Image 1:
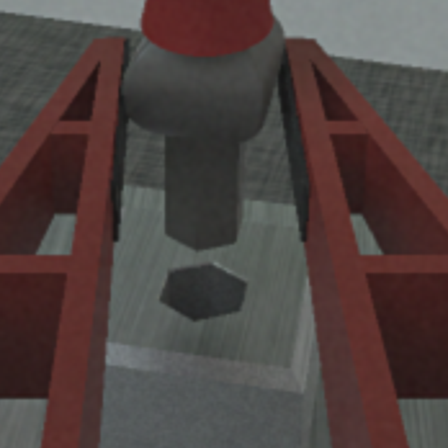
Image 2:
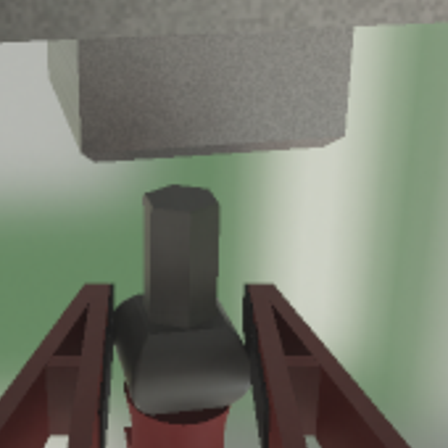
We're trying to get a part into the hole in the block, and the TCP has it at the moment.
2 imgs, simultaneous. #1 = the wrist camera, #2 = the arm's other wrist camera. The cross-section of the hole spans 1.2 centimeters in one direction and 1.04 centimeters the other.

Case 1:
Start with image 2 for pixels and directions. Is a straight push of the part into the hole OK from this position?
Yes. It's lined up and straight, so slide it straight in.
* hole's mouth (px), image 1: (203, 290)
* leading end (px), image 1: (204, 228)
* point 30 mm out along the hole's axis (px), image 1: (206, 83)
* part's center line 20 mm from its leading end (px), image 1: (206, 86)
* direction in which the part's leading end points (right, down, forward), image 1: [0.00, 0.91, 0.42]
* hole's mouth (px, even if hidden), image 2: (181, 123)
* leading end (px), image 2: (181, 197)
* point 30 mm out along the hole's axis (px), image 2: (179, 335)
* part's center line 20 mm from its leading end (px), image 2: (179, 334)
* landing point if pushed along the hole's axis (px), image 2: (182, 124)
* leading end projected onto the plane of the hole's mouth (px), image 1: (203, 292)
